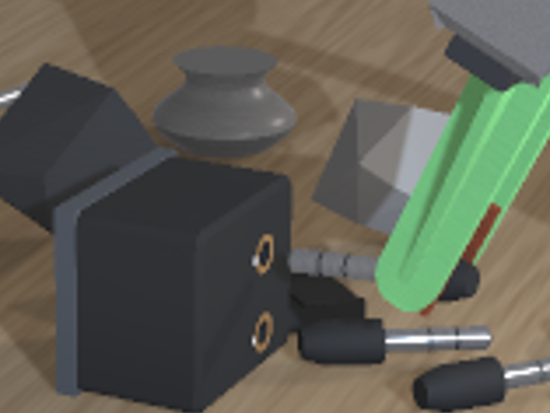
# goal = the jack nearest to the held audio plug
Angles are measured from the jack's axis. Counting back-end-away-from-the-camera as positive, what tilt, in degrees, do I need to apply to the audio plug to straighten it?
6 degrees
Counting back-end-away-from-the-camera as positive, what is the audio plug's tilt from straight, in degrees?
-6 degrees
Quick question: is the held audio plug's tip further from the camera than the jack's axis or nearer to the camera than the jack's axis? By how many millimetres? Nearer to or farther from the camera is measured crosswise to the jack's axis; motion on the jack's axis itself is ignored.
Hard to tell from this view: somewhere between 2 mm nearer and 9 mm further. A closer look or another angle would help.
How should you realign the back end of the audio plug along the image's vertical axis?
Tilt it down
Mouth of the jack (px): x=264, y=254
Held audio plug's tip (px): x=292, y=259
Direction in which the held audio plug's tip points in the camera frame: [-0.85, -0.09, 0.52]
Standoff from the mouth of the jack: 7 mm
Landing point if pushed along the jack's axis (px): x=267, y=255
